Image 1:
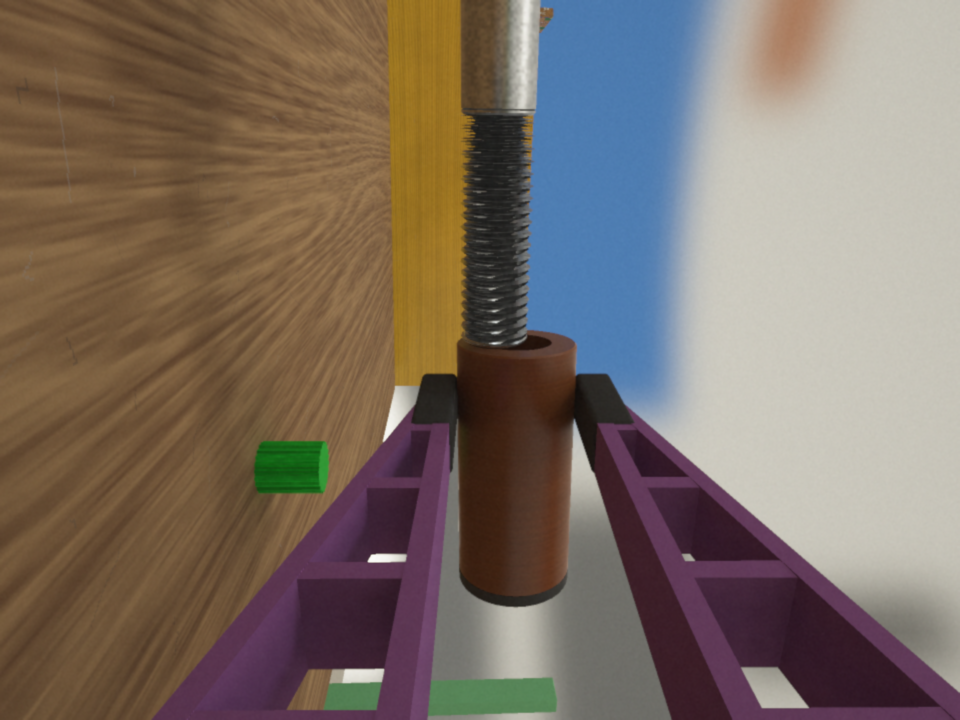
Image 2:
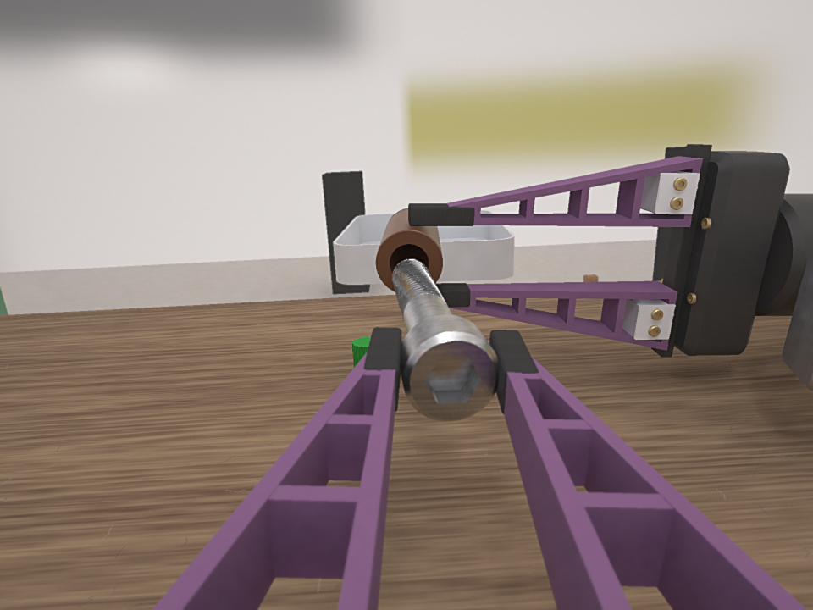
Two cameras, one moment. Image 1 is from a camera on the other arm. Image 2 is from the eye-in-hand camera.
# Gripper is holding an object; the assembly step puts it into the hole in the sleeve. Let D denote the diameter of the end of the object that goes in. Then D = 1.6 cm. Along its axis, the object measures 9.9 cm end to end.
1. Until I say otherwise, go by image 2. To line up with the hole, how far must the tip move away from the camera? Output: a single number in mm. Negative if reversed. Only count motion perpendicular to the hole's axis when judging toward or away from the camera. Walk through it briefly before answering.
Image 2: tip at [410, 276], hole at [409, 263]
Image 1: tip at [494, 338], hole at [516, 341]
Let g be the gap along the axis, d the offset away from image 2's camera, and s the offset to the right in image 2
s ≈ 0.9 mm
In image 2 it looks 5.4 mm out along the axis: 0.25 g + 0.97 d - 0.01 s = 5.4
In image 1 it looks 0.9 mm out along the axis: 0.97 g - 0.23 s = 0.9
Solving: g = 1.1 mm, d = 5.3 mm
So: -5.3

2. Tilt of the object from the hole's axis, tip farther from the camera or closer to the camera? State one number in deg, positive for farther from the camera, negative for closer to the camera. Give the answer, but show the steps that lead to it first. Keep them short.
If it were straight, the object would be seen about 16° from end-on
It's seen about 16° from end-on
Its back end leans 16 - 16 = 0°
So: 0
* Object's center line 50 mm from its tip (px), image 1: [498, 111]
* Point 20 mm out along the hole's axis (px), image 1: [517, 257]
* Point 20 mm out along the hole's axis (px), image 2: [408, 276]
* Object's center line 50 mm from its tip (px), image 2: [426, 315]
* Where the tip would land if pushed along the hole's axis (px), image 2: [410, 275]
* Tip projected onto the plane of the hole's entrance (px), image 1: [494, 342]
